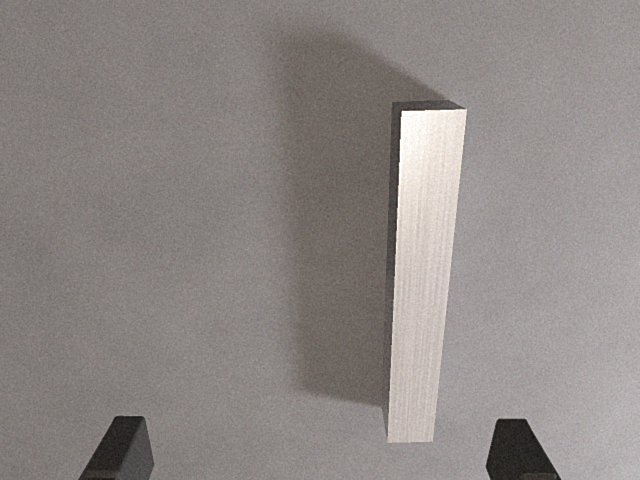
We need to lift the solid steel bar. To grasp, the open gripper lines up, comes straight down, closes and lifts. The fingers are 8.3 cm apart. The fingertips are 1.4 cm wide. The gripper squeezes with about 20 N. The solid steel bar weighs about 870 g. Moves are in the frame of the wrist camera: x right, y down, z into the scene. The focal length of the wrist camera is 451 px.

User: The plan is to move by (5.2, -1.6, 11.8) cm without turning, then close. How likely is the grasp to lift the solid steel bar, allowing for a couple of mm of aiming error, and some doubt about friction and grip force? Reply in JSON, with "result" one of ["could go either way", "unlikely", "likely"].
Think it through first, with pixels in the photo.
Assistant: Open fingertips: (342, 305) and (505, 307)
Their height above the table: 0.9 cm
Way in: clear.
The fingers overlap it by 1.7 cm from their tips.
Width at the pads: 2.5 cm
Once gripped, the pads press on it head-on.
Weight: about 870 g
Center of mass: (414, 291), 1.2 cm horizontally from the middle of where it's gripped
The pads can hold that.
Answer: {"result": "likely"}
